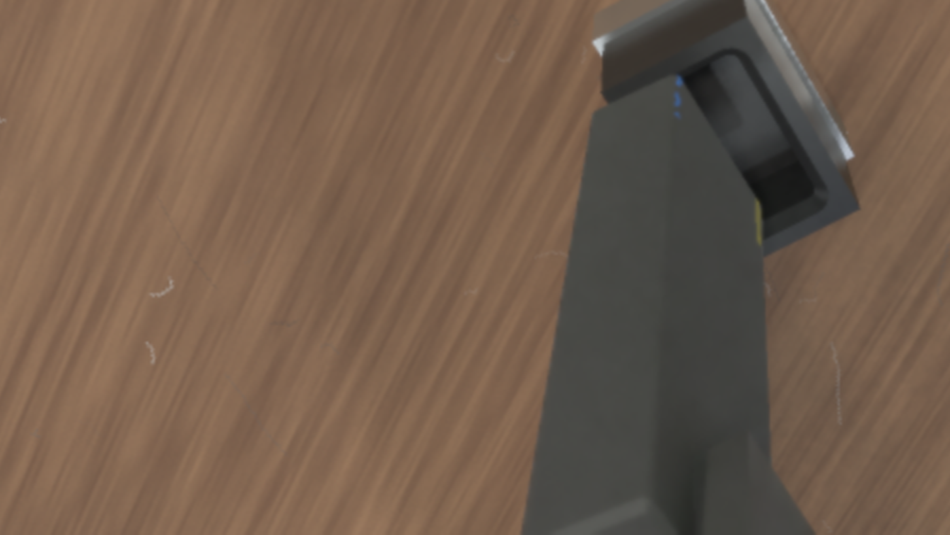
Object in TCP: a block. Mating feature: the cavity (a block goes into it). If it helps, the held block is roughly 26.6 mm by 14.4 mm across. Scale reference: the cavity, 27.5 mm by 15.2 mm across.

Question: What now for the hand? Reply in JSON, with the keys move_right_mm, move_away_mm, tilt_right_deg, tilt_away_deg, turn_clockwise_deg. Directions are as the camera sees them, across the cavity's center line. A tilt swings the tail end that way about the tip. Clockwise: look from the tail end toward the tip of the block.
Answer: {"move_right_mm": 8.2, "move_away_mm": 2.1, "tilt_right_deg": 4, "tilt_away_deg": -4, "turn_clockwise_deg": 0}
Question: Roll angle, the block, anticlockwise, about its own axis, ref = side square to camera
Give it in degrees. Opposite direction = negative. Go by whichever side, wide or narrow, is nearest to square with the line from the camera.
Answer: 32
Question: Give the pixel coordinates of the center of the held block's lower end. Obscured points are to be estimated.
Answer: (678,159)
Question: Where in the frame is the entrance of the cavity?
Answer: (733,152)
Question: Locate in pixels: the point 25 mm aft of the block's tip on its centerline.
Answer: (671,268)
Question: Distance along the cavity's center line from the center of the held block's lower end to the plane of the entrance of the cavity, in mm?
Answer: 4.2 mm
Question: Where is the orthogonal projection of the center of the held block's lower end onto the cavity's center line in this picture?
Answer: (735,166)
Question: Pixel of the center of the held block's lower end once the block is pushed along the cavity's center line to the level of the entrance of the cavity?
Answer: (677,145)
